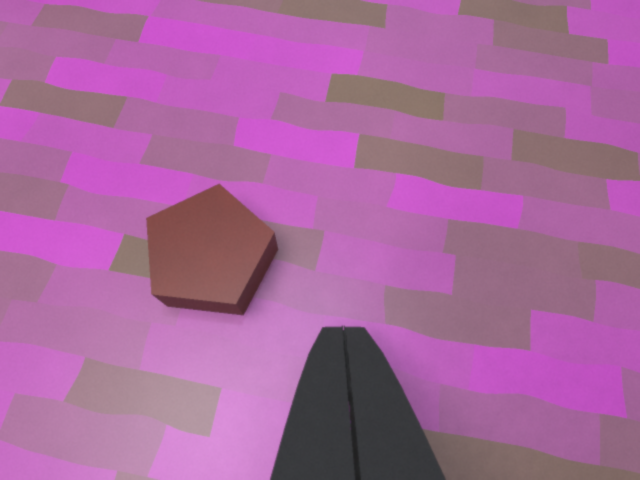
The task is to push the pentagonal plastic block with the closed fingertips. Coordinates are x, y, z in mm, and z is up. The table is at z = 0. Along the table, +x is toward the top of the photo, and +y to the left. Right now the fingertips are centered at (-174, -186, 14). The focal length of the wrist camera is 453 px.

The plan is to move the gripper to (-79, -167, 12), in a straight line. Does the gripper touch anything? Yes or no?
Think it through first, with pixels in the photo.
Path of the gripper's tip: (343, 330) to (298, 122)
Height above the table: 14 mm to 12 mm
Nothing is in the way.
Answer: No

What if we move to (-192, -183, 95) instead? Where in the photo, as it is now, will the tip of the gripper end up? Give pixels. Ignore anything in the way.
(355, 345)

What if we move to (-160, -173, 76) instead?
(306, 230)
